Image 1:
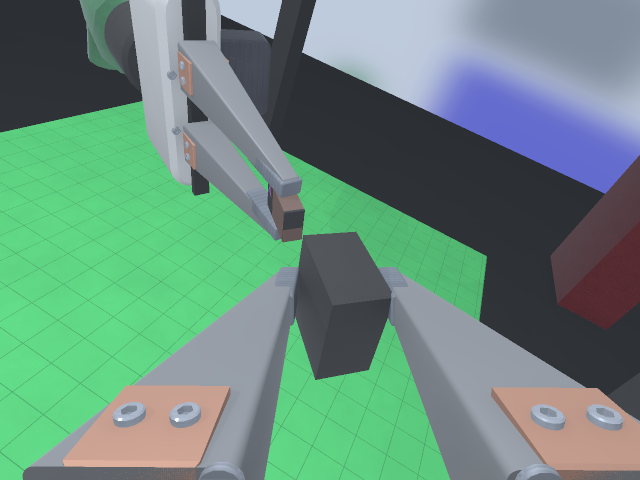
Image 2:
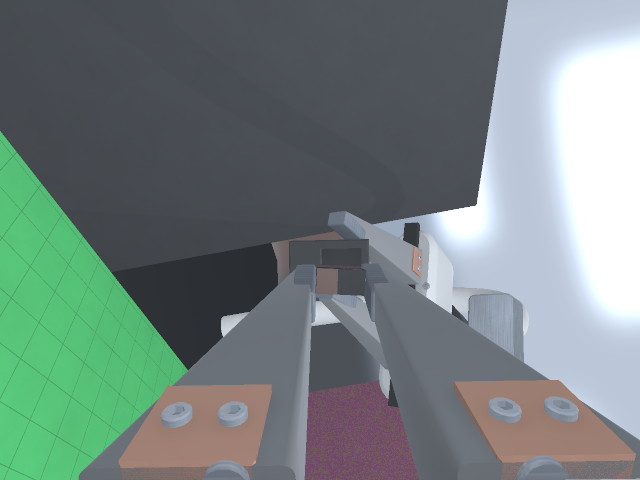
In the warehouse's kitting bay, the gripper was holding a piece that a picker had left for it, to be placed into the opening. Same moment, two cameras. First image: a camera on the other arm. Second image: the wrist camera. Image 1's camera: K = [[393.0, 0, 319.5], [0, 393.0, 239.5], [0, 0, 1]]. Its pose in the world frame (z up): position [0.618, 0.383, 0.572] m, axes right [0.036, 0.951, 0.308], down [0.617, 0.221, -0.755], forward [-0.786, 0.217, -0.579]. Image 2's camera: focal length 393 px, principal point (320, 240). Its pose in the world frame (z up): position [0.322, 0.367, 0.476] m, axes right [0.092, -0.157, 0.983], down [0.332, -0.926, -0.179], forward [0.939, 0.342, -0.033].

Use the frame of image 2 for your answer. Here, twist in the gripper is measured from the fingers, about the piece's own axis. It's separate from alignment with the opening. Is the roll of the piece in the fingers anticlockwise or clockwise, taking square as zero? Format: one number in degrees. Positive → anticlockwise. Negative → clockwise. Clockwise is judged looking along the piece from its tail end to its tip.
-4
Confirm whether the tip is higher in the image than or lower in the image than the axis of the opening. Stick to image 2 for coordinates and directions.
Lower
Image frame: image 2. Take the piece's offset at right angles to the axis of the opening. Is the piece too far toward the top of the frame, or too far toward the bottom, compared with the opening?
Too far toward the bottom
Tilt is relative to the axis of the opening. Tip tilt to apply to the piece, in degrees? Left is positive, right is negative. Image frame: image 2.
-6°
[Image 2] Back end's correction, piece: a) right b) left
b
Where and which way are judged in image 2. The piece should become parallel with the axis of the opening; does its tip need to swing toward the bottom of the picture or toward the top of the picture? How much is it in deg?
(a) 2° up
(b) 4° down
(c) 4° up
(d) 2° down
b
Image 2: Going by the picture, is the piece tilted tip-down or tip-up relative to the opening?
tip-up
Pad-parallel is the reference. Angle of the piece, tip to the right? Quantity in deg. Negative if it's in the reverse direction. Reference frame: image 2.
0
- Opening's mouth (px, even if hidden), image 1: (326, 259)
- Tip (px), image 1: (293, 226)
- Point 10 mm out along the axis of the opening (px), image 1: (319, 243)
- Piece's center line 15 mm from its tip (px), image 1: (283, 205)
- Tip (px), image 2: (337, 276)
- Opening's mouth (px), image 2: (340, 259)
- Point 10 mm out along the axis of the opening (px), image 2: (339, 258)
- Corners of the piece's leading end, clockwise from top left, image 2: (317, 264), (358, 266), (357, 287), (316, 285)
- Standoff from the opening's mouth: 23.0 mm
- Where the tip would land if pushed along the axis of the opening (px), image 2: (340, 275)
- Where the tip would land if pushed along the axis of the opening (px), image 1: (307, 262)
